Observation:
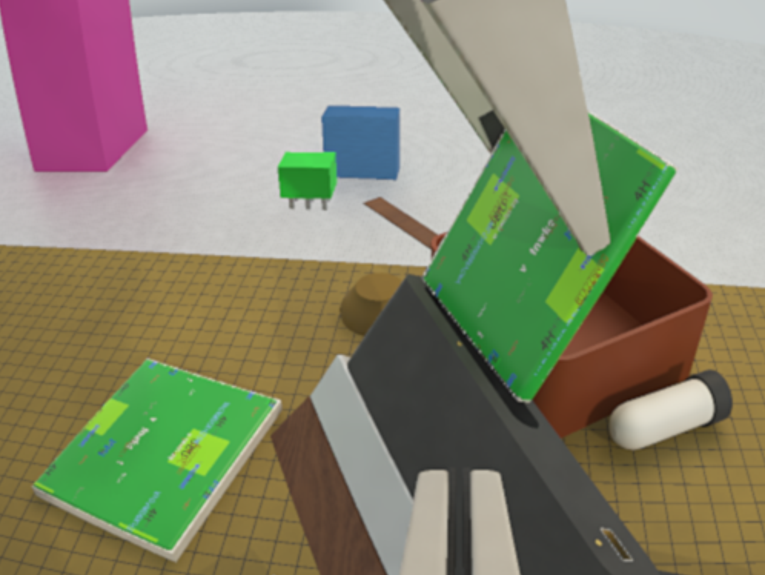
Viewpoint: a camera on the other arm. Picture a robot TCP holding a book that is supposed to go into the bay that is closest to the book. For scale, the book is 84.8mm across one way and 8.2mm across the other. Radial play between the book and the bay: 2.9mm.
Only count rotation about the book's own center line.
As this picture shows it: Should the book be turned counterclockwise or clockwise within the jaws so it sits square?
Clockwise
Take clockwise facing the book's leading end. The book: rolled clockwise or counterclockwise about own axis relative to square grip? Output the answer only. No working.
Clockwise
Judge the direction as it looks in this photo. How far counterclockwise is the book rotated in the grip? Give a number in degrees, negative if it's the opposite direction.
11
